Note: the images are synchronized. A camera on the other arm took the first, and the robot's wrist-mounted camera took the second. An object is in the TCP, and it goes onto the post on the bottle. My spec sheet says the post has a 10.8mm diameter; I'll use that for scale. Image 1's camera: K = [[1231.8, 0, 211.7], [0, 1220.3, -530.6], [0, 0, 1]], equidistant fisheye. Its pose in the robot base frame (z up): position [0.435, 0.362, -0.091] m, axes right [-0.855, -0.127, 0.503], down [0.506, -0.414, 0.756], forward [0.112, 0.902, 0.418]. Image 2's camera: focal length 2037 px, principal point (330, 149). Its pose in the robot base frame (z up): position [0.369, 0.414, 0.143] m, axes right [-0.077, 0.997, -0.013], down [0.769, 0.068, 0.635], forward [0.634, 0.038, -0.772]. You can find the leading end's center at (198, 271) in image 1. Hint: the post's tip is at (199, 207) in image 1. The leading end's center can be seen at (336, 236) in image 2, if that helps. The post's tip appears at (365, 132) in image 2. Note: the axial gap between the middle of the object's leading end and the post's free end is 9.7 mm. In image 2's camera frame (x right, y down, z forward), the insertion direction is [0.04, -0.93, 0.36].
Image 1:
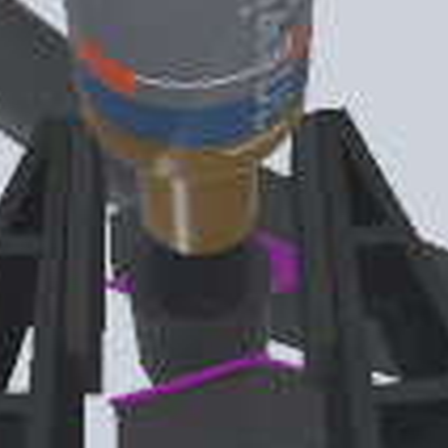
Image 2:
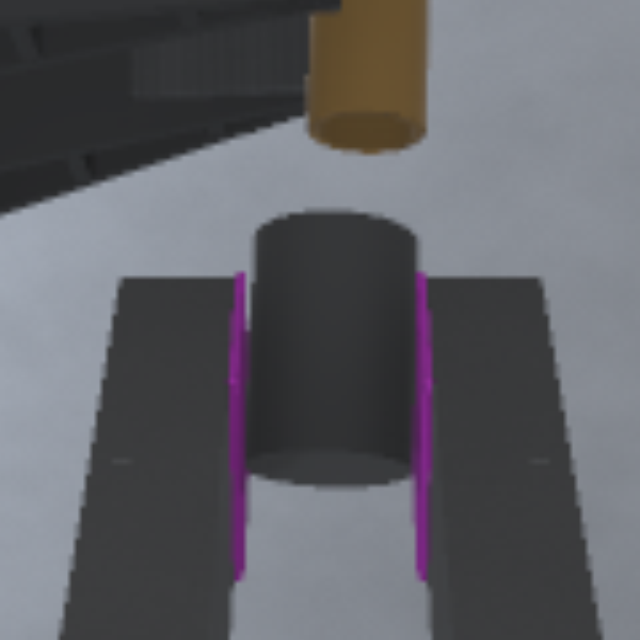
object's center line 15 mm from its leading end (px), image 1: (202, 329)
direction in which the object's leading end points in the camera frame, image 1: [-0.02, -0.90, -0.43]
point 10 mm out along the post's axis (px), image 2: (362, 239)
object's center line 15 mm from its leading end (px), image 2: (330, 404)
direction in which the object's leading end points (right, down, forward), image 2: [0.04, -0.93, 0.36]
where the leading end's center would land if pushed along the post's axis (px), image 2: (340, 133)
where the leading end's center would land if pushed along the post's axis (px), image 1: (196, 227)
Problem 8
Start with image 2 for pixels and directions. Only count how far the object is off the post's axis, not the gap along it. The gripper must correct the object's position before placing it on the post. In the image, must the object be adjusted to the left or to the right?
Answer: To the right
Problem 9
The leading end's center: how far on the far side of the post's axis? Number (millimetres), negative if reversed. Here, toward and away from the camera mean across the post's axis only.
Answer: 0
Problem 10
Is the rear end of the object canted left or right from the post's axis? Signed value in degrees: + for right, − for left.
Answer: 0
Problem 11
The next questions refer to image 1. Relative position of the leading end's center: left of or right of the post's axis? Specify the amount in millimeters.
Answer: 0 mm
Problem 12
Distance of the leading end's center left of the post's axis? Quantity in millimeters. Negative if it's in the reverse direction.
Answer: 0
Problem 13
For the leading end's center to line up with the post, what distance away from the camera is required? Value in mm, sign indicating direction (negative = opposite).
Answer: 2
